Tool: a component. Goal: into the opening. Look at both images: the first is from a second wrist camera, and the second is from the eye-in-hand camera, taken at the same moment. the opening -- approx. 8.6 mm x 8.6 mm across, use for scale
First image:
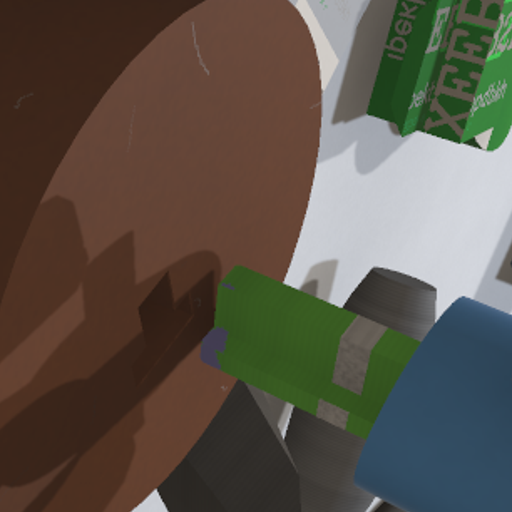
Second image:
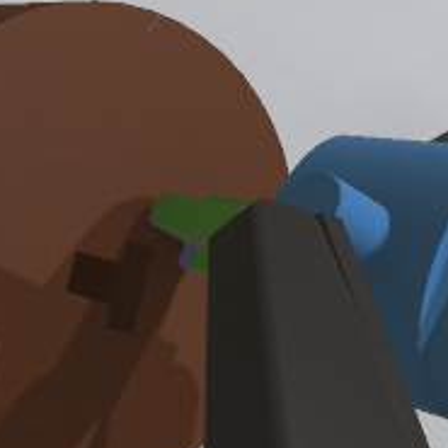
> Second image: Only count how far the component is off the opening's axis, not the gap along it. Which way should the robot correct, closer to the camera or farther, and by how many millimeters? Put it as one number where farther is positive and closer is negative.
-5.5 mm
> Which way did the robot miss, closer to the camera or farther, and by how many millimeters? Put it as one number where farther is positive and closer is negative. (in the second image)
+5.5 mm
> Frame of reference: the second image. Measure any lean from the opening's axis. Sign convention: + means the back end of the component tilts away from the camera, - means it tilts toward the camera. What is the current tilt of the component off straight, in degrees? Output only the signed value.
+3.3
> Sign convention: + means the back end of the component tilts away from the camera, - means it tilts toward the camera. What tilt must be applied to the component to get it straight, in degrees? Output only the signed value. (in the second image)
-3.3
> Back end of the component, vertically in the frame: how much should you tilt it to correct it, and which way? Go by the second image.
1.8°, down
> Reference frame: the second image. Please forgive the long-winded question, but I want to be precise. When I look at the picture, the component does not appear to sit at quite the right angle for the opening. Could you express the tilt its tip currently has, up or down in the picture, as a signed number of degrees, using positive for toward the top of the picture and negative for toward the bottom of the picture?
-1.8°
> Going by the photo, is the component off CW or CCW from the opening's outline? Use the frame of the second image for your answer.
It's off 12.2° CW.
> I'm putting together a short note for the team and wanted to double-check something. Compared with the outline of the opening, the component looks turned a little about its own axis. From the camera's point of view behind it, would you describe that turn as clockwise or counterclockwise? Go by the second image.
Clockwise
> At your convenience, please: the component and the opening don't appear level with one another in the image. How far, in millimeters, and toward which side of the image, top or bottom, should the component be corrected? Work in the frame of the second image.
Toward the bottom, 7.5 mm
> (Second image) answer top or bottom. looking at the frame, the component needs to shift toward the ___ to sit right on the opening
bottom
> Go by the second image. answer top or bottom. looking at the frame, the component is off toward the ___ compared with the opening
top
